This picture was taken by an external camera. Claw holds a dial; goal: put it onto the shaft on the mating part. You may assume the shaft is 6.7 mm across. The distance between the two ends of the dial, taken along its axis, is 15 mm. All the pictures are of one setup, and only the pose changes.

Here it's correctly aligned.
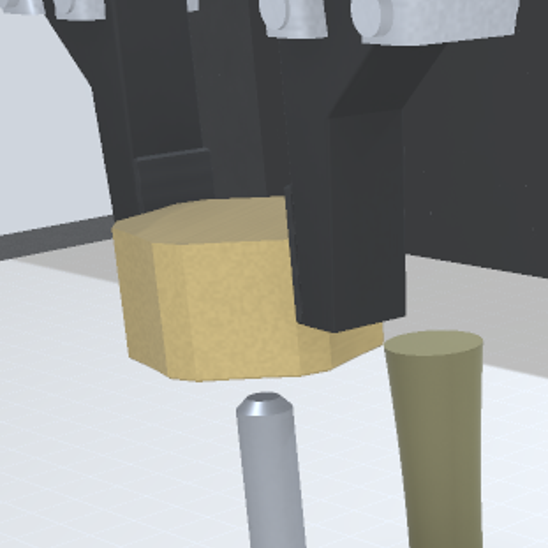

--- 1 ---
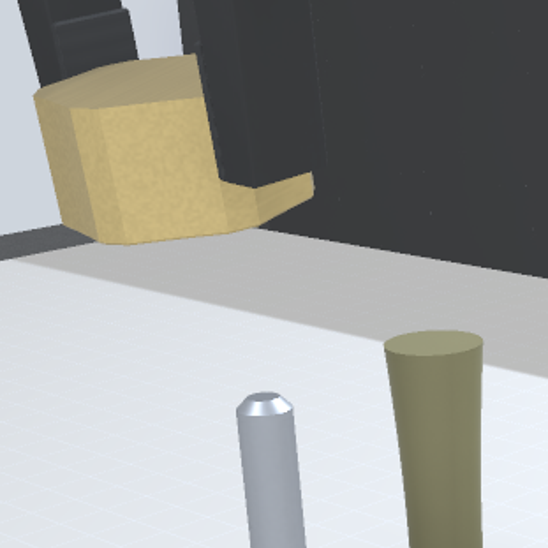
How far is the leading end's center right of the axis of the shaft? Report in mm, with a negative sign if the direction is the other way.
-6
